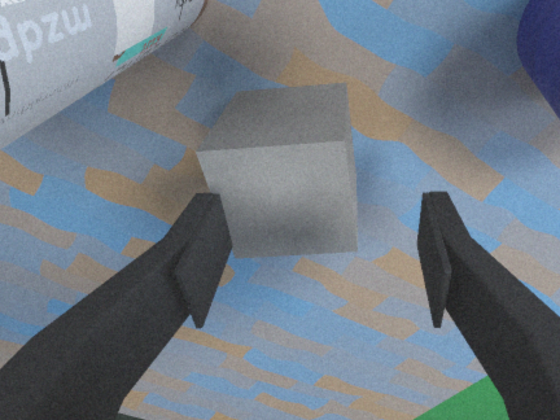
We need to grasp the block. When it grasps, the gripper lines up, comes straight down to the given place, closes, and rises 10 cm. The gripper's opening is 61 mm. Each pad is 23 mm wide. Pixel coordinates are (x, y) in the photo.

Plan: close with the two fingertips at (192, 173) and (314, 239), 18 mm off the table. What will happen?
It slips out as the fingers close.
